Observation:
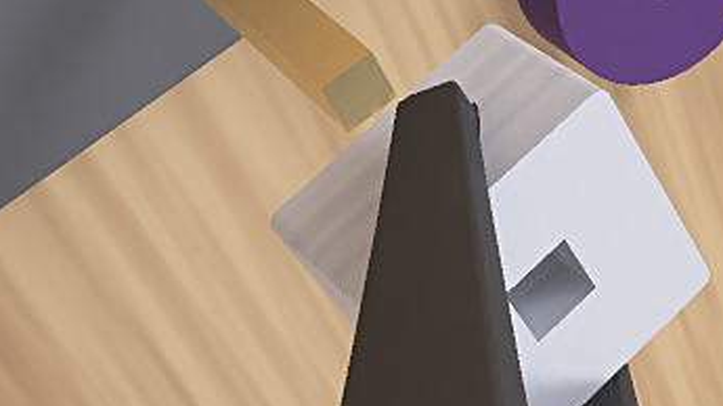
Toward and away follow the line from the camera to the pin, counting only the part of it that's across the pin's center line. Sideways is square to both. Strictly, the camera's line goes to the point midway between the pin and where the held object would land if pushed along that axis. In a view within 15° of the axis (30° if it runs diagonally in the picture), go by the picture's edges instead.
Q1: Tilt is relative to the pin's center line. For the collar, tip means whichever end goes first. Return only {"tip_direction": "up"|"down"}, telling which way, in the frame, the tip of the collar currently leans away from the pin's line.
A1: {"tip_direction": "down"}

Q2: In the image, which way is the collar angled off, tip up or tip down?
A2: Tip down

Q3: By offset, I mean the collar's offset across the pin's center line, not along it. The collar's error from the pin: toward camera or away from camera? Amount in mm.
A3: Away from camera, 2.5 mm.

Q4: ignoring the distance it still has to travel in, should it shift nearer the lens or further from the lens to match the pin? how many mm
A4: nearer the lens, 2.5 mm

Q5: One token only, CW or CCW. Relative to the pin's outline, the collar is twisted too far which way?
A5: CCW

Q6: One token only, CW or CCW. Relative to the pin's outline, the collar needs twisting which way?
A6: CW

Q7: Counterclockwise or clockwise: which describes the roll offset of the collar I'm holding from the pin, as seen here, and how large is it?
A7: Counterclockwise, 4.1°.

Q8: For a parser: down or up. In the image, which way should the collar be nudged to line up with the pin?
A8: up
